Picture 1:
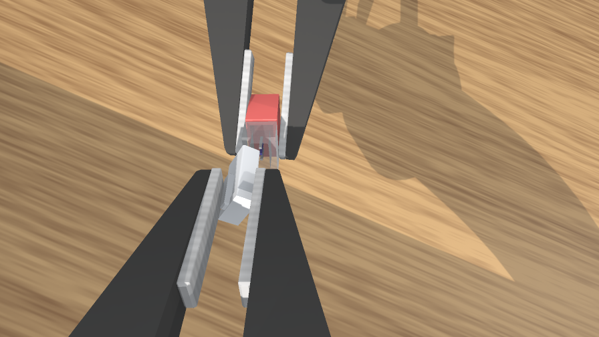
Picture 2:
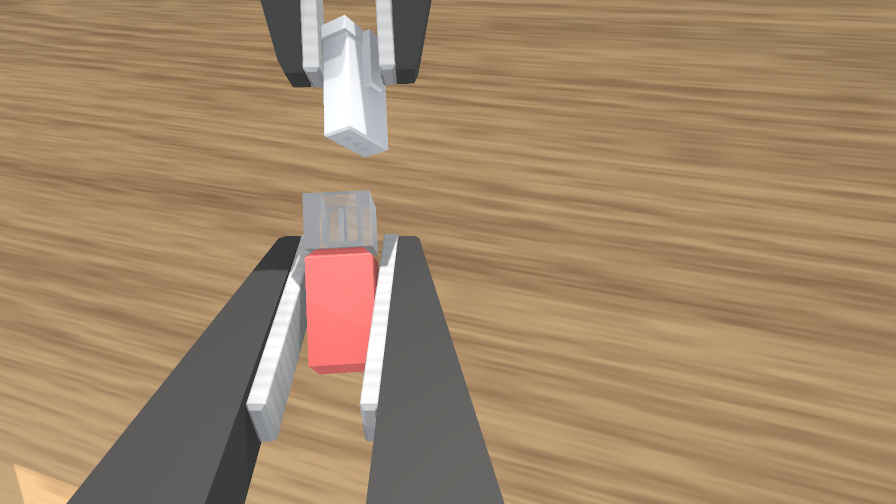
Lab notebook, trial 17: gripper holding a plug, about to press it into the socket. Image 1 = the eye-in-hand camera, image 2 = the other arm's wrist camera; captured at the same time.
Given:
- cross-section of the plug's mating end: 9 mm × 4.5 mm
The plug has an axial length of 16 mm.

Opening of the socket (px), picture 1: (260, 157)
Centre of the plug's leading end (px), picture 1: (244, 157)
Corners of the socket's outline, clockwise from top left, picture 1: (249, 143), (268, 143), (270, 170), (253, 170)
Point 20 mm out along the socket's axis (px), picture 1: (253, 211)
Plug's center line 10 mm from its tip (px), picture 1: (240, 189)
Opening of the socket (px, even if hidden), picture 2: (342, 201)
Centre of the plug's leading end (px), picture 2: (357, 144)
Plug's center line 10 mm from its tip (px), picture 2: (355, 79)
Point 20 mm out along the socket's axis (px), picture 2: (336, 68)
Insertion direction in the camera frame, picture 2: [0.06, 0.99, -0.09]
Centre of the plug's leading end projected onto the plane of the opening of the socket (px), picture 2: (359, 192)
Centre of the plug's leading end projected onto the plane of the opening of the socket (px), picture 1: (247, 141)
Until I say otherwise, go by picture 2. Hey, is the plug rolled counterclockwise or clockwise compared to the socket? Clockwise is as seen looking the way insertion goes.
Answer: Clockwise
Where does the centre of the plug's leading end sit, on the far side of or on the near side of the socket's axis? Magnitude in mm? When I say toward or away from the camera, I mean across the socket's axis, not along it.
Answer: 6 mm to the near side
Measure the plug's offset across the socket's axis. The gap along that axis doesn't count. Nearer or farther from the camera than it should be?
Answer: nearer
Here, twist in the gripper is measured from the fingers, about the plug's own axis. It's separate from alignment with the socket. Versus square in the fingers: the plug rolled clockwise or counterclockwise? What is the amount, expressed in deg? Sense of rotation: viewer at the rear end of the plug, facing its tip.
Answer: 32° clockwise
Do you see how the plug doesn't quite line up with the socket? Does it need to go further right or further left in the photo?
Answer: It needs to go further left.
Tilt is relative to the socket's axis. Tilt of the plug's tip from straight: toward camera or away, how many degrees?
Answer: Toward, 8°
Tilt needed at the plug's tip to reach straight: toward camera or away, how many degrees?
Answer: Away, 8°
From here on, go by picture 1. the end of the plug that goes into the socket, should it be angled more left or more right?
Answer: right
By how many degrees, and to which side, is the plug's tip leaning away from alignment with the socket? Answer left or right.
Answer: 2 degrees, left
